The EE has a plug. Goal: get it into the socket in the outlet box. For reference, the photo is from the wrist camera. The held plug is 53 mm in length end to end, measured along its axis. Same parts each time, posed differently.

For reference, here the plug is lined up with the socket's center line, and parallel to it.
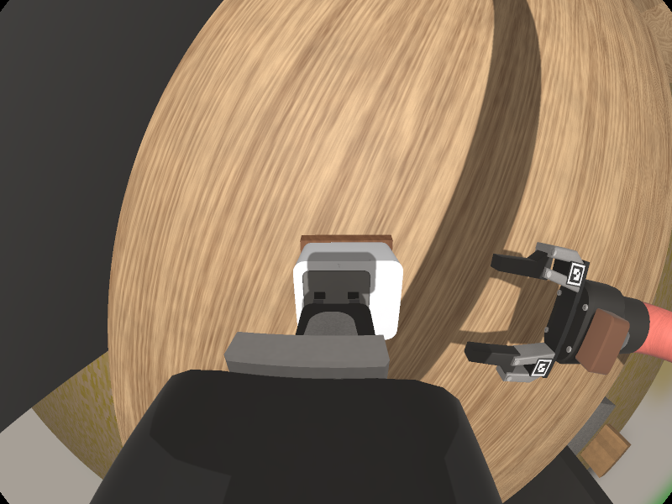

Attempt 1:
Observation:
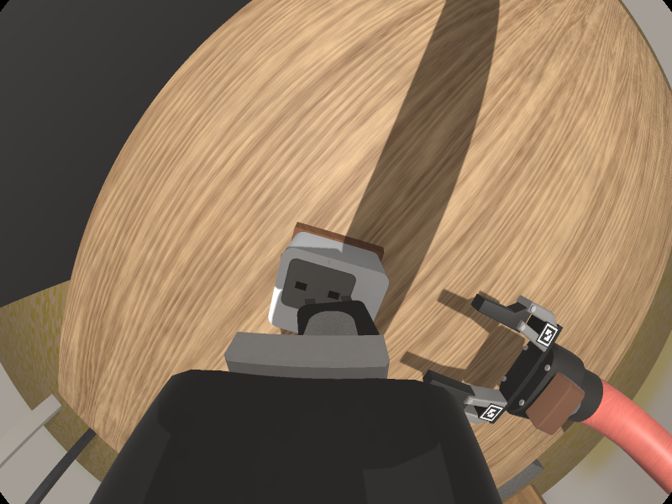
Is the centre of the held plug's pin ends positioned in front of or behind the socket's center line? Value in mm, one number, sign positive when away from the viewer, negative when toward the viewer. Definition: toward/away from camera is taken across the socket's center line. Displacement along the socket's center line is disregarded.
1.2
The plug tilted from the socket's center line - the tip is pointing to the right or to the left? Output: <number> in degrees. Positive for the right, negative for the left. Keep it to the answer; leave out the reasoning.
-10.4
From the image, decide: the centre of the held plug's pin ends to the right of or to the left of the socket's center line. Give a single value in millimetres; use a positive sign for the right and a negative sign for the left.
7.2
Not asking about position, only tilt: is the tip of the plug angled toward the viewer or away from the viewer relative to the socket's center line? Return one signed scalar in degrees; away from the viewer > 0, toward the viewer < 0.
-1.0
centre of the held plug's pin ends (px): (327, 299)

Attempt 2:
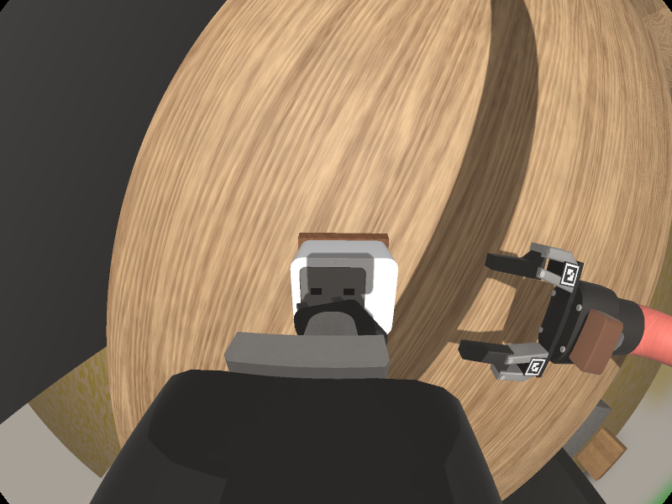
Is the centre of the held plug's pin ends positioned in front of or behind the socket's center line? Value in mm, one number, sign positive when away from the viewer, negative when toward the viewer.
1.3
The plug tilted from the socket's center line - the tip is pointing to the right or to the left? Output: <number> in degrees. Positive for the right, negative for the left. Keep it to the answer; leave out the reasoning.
-20.4
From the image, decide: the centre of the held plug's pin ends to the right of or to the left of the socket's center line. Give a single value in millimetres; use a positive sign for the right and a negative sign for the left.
-8.1
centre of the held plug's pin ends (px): (318, 302)

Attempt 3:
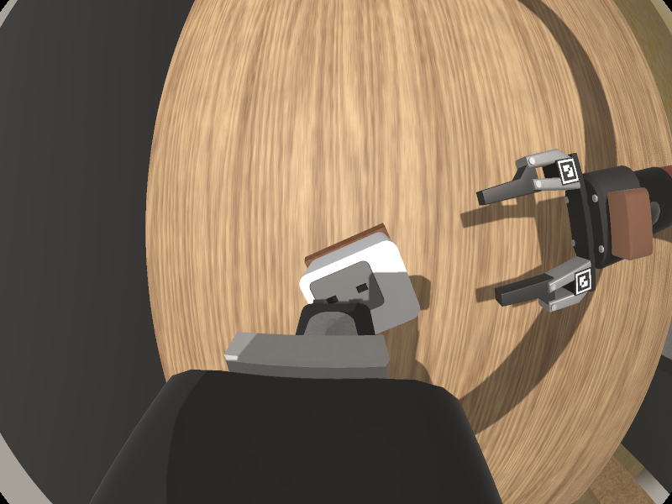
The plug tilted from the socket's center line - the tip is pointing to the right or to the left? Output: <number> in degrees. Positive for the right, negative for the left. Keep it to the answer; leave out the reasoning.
-3.3
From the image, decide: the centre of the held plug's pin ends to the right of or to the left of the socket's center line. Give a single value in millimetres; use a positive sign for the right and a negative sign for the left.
-6.4
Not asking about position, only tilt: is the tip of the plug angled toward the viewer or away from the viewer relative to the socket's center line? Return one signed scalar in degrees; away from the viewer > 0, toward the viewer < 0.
-5.4
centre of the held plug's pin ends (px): (336, 302)

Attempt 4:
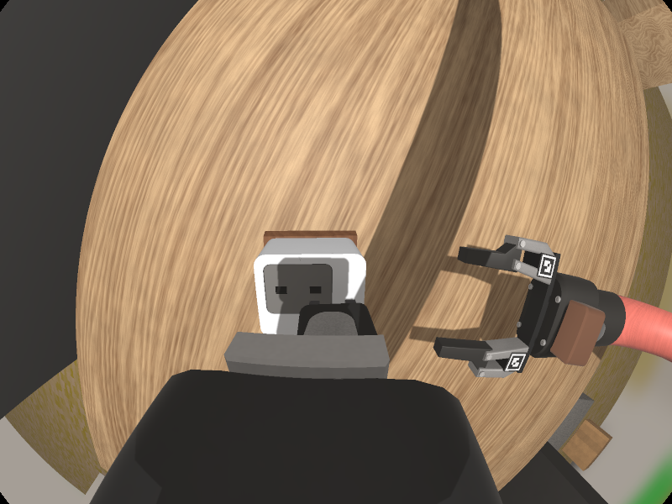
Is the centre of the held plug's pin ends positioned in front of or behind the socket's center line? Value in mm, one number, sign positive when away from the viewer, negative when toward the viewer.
6.0
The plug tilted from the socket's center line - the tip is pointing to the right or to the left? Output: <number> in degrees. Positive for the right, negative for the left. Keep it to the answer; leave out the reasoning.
1.2
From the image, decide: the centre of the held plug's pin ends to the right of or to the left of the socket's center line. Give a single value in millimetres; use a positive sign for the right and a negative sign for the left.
21.2
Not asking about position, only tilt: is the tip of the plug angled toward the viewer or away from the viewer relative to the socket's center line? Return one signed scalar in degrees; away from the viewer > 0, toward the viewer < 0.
-0.5
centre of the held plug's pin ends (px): (332, 302)
